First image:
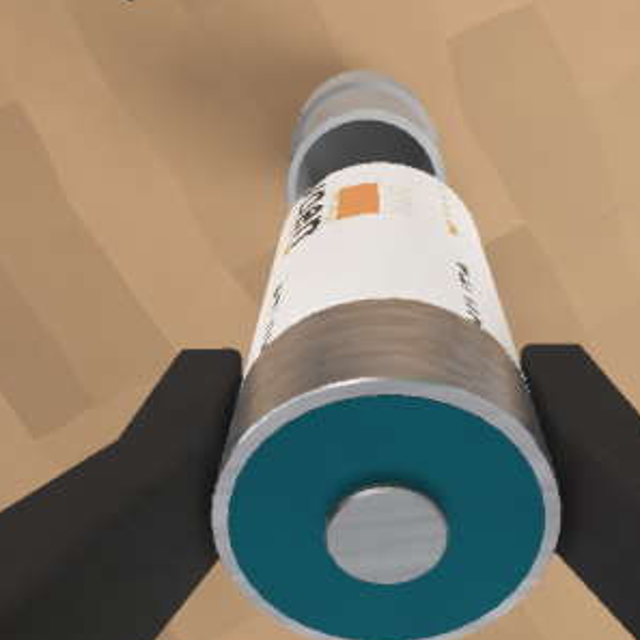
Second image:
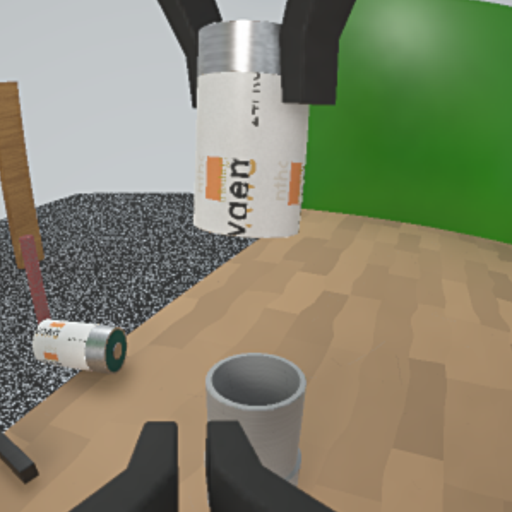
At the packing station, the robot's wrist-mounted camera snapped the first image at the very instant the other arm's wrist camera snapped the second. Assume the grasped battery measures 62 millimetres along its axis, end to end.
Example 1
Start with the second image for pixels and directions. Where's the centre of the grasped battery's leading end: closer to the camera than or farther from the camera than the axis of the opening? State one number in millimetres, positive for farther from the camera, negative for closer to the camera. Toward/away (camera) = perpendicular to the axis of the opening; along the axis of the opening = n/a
-1

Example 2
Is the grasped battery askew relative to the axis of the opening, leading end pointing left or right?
left

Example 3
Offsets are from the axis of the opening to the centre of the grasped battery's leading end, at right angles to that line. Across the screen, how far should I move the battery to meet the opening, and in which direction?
3 mm to the right

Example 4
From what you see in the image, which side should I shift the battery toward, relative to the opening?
The right

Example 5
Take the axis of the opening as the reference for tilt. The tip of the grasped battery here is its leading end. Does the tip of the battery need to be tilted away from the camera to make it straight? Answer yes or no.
yes

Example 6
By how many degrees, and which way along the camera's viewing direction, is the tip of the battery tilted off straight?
3° toward the camera

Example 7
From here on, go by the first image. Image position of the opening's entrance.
[366, 190]

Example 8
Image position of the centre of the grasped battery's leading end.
[379, 257]

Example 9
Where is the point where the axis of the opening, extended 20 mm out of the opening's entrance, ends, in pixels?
[367, 213]

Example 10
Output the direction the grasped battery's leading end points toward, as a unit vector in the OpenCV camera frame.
[-0.01, -0.39, 0.92]

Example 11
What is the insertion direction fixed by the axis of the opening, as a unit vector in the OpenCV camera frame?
[-0.03, -0.31, 0.95]

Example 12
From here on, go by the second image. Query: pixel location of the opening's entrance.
[256, 378]

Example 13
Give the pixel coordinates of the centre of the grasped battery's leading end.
[246, 226]

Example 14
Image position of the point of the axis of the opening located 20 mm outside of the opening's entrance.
[257, 331]

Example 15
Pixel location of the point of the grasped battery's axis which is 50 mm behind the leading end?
[254, 67]

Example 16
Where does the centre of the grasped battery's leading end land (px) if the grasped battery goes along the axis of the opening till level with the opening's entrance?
[246, 380]

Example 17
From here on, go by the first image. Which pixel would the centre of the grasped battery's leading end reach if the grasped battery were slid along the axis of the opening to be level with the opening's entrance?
[372, 176]

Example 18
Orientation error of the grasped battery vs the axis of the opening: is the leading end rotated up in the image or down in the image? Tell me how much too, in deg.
up, 5°
